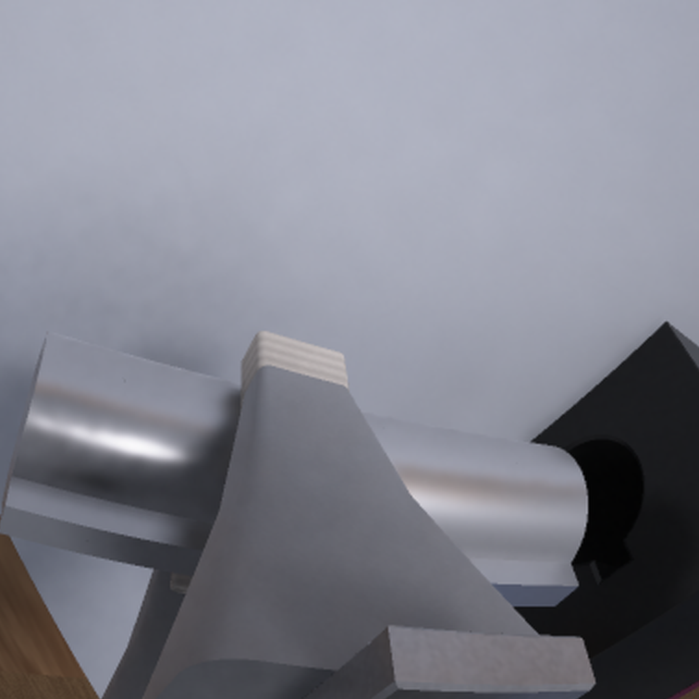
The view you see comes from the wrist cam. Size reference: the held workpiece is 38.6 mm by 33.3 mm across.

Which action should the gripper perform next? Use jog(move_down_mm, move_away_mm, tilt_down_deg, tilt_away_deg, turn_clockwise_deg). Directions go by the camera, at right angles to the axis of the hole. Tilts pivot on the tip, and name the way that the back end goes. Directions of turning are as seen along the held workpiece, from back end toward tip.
jog(-7.9, 7.7, -11, -9, 0)
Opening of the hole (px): (585, 499)
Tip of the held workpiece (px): (537, 516)
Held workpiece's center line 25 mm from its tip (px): (447, 506)
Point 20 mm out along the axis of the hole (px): (540, 481)
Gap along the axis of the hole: 25 mm
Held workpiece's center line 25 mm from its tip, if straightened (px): (466, 489)
